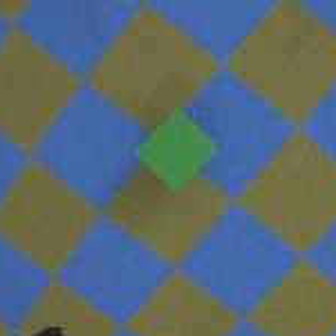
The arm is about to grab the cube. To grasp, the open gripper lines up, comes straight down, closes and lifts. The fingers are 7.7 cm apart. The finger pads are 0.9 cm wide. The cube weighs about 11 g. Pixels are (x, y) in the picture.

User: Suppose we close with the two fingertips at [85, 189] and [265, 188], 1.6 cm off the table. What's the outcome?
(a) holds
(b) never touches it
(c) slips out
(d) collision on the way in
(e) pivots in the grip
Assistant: c
